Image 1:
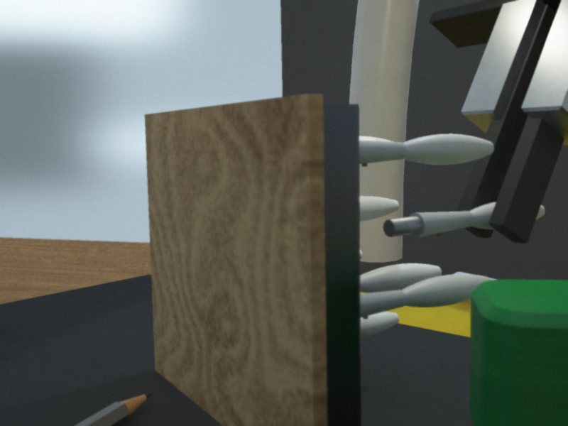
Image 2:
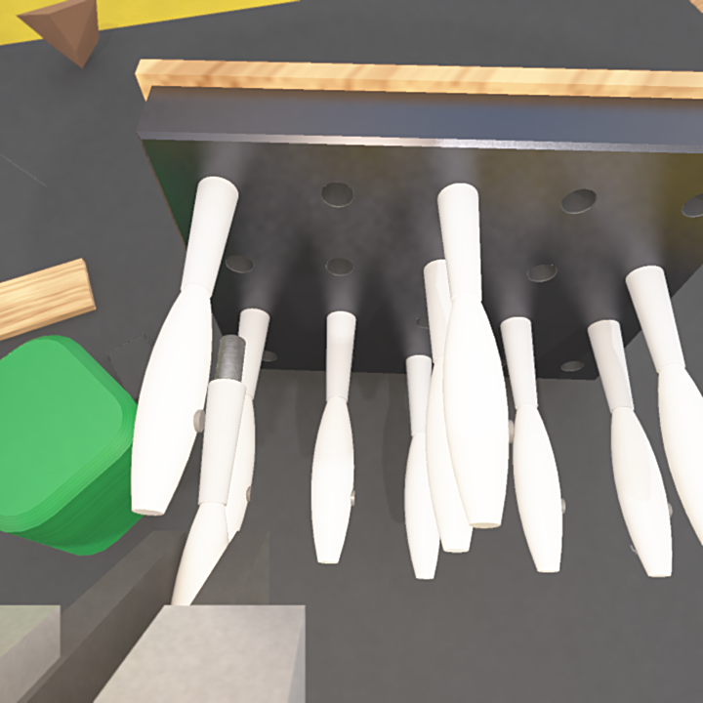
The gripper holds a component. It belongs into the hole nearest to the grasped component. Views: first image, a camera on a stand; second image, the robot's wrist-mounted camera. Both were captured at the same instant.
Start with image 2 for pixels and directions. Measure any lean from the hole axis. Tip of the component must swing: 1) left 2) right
2
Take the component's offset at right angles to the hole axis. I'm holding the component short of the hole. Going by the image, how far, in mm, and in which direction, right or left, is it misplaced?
1.6 mm, right
